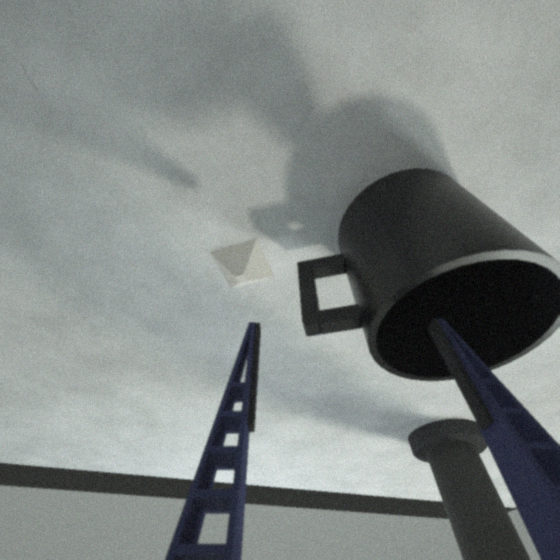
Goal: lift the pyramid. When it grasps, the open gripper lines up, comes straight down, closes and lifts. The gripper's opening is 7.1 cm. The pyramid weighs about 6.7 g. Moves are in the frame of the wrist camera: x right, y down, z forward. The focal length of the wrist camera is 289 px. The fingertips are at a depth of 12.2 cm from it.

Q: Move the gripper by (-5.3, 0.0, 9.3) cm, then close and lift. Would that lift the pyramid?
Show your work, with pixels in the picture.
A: Open fingertips: (197, 307) and (292, 305)
Their height above the table: 0.9 cm
Way in: clear.
Between the pads: nothing. They close 1.7 cm to the side of it.
Answer: No.
